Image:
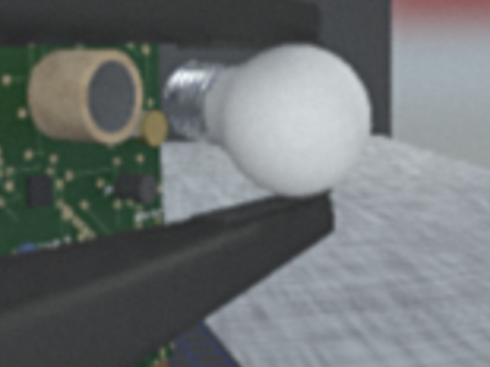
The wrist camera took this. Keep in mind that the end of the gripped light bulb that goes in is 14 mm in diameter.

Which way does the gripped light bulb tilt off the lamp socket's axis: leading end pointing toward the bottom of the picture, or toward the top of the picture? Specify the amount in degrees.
5.5° up
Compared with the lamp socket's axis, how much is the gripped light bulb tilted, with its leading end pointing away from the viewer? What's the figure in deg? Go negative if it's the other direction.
18.7
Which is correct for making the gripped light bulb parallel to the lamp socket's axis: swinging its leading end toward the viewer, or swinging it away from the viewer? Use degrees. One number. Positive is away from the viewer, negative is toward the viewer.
-18.7
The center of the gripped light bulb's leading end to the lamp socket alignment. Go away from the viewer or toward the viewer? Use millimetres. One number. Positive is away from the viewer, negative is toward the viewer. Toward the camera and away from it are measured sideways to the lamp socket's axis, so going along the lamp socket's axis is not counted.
0
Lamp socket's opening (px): (112, 96)
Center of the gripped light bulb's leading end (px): (192, 99)
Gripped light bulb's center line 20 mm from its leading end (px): (259, 113)
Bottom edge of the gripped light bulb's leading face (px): (189, 136)
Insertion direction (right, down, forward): [-0.93, 0.00, 0.38]
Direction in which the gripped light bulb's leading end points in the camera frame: [-0.75, -0.08, 0.65]
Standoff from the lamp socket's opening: 20 mm
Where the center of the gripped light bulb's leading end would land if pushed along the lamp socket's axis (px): (112, 96)
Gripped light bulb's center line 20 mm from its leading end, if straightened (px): (286, 102)
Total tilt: 19.4°
